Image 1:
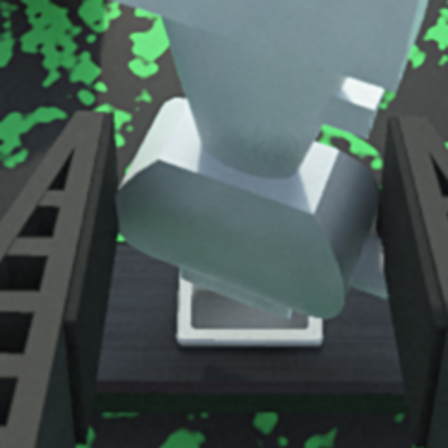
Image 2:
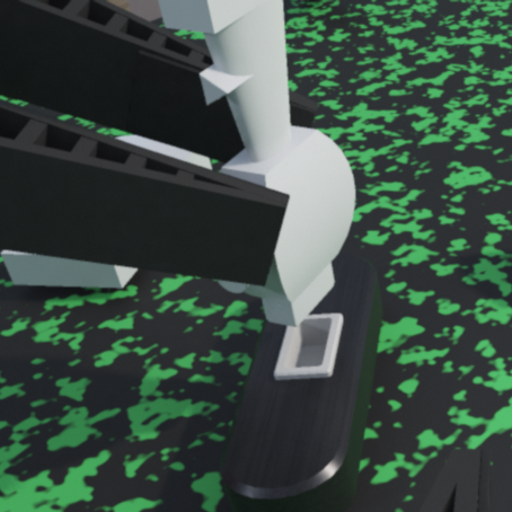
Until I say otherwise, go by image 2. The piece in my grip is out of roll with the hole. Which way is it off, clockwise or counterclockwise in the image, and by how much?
Clockwise, by 21°.
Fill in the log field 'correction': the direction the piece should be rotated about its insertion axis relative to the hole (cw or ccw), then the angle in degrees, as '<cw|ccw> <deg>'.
ccw 21
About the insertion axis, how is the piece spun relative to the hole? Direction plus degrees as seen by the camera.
CW 21°
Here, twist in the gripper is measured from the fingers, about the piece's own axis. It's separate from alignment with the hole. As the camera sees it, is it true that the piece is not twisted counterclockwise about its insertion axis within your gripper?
Yes
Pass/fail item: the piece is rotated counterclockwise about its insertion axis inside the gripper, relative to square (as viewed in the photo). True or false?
False
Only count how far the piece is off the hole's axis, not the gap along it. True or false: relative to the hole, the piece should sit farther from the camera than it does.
False
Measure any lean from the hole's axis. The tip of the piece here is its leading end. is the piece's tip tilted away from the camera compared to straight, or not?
yes
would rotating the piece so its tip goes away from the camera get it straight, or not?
no
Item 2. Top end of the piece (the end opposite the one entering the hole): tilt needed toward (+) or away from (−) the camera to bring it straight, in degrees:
-2°
